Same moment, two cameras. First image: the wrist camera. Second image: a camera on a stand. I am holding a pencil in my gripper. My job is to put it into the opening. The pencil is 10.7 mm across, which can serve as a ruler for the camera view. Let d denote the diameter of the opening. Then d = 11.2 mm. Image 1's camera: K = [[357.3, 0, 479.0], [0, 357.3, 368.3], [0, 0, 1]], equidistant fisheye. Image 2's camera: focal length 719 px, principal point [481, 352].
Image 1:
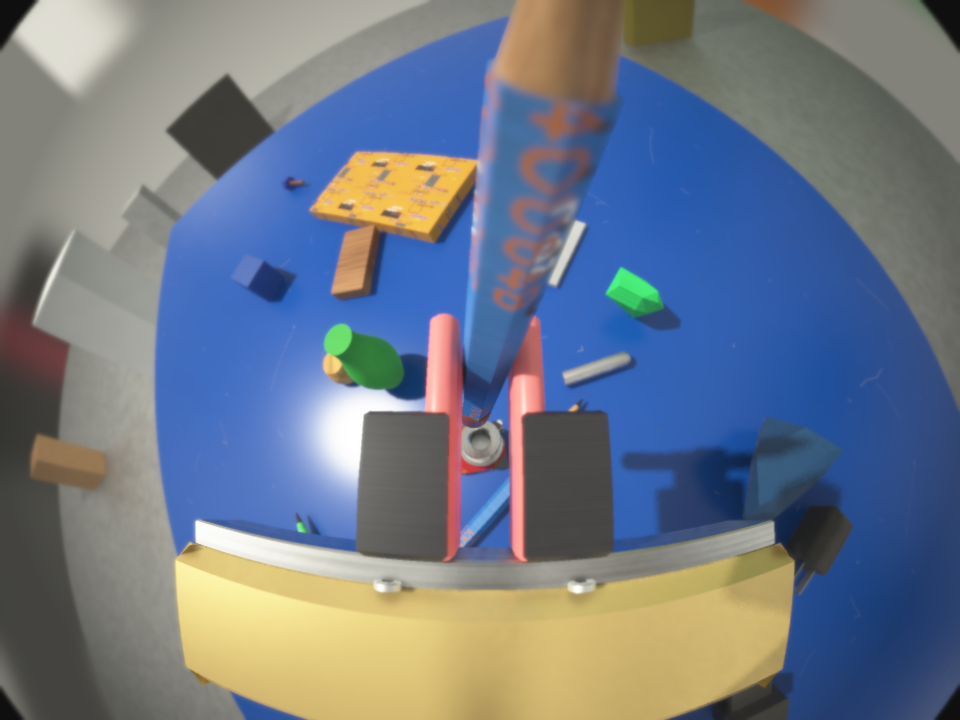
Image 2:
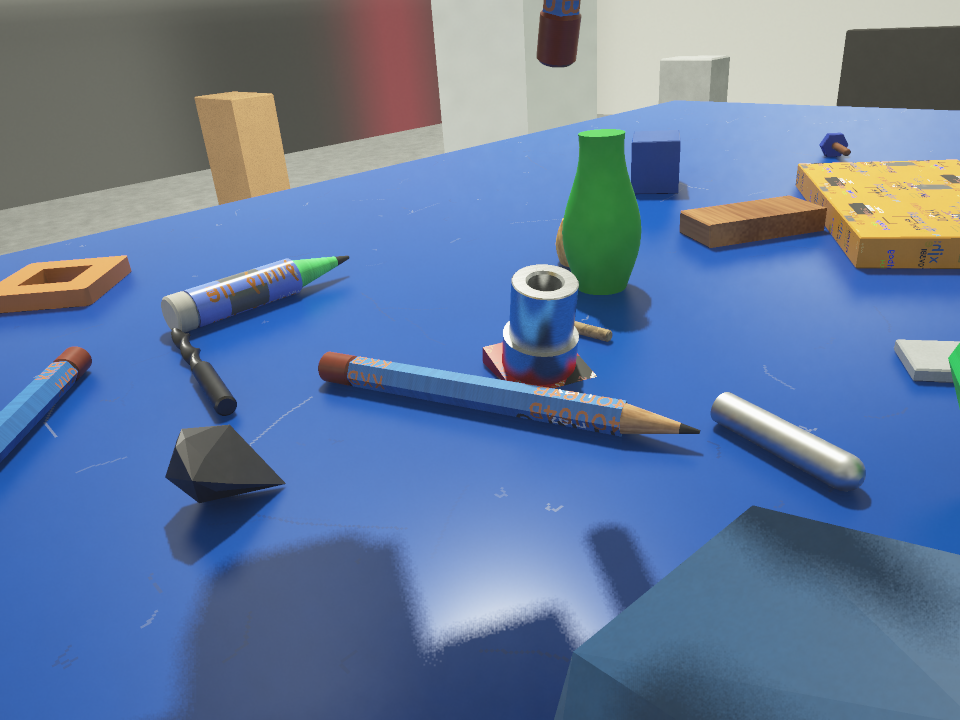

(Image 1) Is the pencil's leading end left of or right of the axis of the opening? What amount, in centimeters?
left, 0.14 cm
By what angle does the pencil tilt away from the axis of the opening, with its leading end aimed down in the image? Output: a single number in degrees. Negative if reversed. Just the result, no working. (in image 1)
0.0
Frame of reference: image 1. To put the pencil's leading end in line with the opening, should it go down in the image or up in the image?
up
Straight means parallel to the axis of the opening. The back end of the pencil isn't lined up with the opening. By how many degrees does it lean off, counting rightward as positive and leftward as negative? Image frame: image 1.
+4.9°
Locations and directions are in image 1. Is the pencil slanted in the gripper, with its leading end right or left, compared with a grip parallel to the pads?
left
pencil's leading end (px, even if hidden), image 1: [473, 413]
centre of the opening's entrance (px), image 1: [480, 439]
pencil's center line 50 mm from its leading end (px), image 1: [486, 361]
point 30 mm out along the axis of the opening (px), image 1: [479, 429]
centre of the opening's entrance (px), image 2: [545, 280]
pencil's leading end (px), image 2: [555, 61]
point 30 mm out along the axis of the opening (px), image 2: [551, 195]
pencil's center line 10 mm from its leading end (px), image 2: [559, 22]
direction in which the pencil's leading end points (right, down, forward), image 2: [-0.04, 0.74, 0.67]
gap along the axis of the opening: 6.82 cm
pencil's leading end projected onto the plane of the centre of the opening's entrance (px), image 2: [539, 279]
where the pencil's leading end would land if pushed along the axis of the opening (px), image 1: [477, 441]
